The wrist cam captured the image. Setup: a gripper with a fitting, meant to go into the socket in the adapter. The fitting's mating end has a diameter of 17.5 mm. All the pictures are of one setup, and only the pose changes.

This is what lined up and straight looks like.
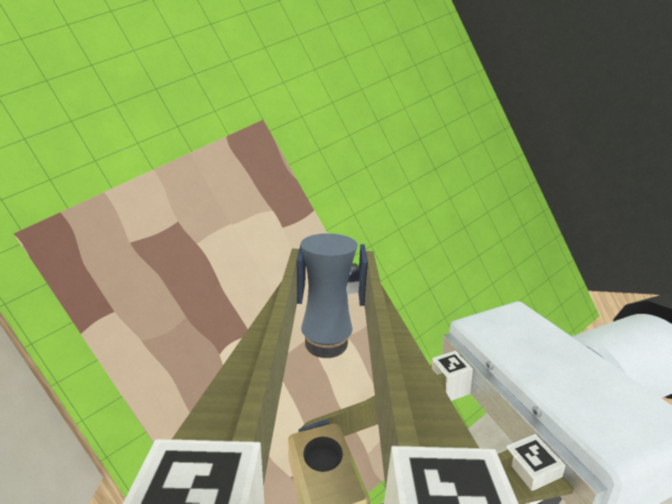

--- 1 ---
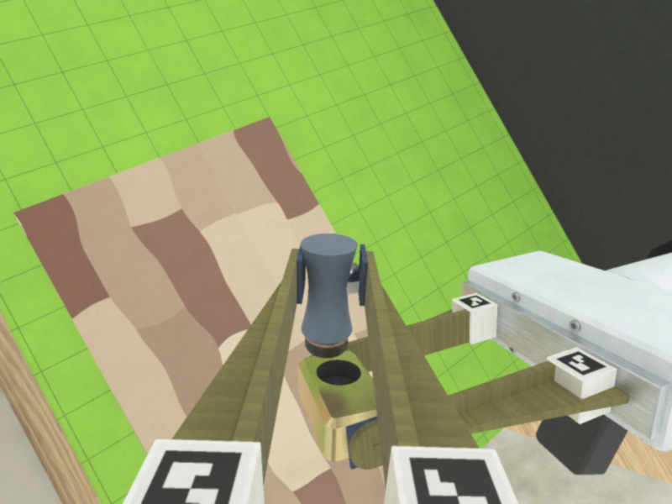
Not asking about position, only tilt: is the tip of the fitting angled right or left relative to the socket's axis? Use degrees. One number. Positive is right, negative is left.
0

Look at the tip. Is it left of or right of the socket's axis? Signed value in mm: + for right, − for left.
-5

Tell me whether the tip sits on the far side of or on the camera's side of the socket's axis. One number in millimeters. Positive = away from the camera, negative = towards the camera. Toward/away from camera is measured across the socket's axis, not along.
-1
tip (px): (326, 344)
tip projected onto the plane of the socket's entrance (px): (325, 372)

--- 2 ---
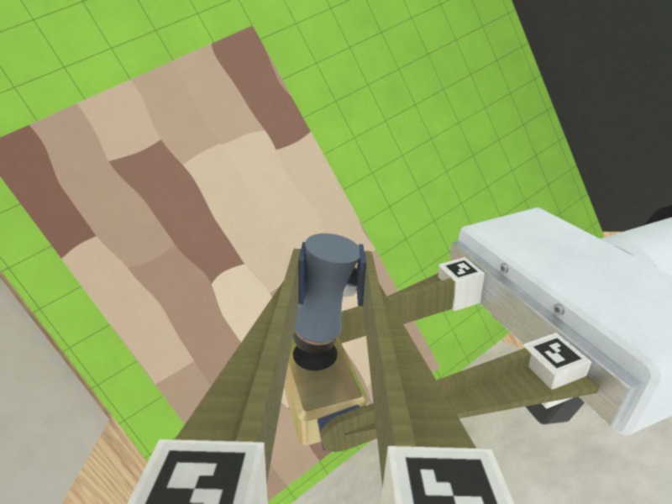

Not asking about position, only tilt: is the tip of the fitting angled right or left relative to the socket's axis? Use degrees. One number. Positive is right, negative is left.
-9

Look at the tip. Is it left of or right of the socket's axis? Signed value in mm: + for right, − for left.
-1

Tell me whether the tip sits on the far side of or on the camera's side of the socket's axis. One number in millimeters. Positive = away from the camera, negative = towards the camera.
+2
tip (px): (313, 339)
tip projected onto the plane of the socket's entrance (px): (313, 350)

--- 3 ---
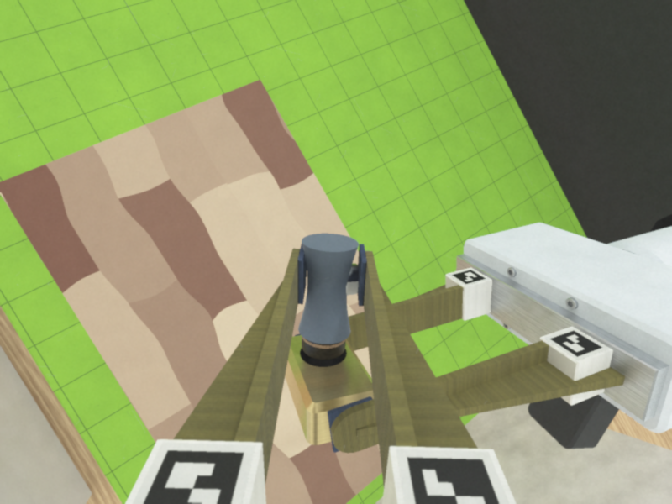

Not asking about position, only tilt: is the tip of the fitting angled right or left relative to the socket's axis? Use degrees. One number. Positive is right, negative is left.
-3

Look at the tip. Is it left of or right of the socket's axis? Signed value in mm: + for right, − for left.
0

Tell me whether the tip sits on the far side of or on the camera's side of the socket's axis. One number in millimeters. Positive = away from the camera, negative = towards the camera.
0
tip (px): (323, 347)
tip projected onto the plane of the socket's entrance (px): (323, 352)

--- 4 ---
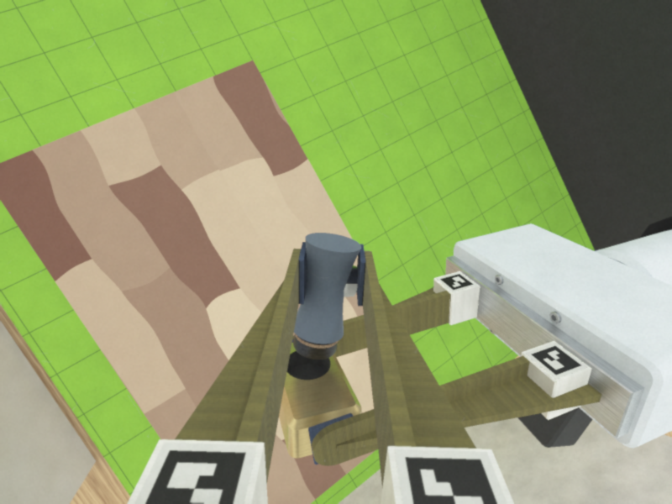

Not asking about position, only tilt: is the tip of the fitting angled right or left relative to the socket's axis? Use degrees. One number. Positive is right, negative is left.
-8

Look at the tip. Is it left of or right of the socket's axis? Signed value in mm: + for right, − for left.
+3
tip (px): (314, 346)
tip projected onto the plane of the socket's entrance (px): (314, 363)
